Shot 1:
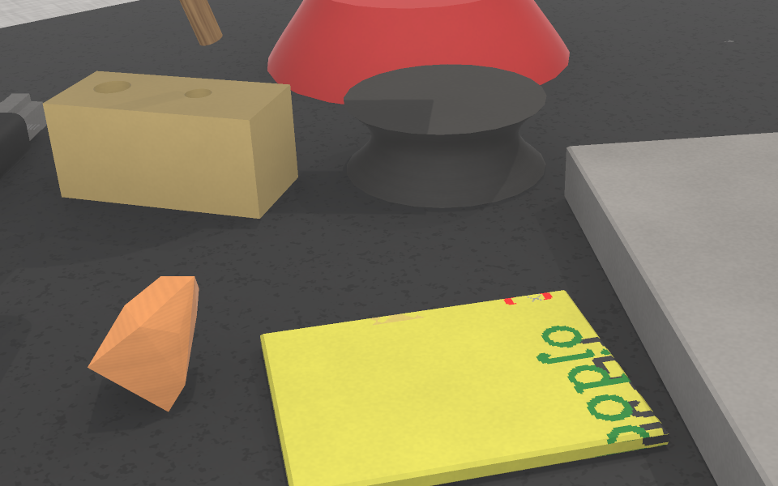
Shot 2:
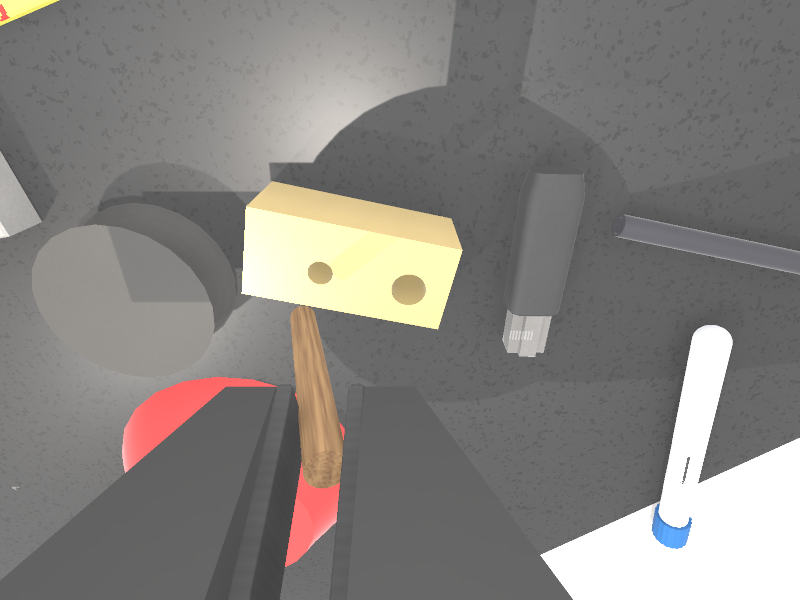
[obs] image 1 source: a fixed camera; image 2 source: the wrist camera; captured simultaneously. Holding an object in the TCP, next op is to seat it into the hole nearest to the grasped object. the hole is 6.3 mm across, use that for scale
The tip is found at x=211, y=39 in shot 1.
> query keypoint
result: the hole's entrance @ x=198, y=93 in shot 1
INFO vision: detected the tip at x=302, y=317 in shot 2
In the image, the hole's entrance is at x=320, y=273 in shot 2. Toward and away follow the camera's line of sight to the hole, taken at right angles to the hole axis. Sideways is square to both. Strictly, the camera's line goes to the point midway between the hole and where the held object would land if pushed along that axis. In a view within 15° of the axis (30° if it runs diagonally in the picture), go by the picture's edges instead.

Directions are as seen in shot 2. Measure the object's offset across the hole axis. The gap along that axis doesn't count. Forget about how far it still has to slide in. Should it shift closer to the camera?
Yes
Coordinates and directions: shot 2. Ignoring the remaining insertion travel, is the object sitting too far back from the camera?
Yes.
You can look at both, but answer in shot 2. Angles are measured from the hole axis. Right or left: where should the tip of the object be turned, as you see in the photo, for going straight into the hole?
right
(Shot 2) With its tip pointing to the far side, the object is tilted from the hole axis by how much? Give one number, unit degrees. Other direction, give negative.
14
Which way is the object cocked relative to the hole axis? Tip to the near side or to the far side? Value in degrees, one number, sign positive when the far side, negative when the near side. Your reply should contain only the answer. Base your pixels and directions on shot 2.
14
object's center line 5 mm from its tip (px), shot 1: x=202, y=20
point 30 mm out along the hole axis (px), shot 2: x=294, y=343
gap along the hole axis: 10.9 mm
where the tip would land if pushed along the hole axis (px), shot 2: x=311, y=294
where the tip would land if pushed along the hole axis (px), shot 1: x=216, y=84
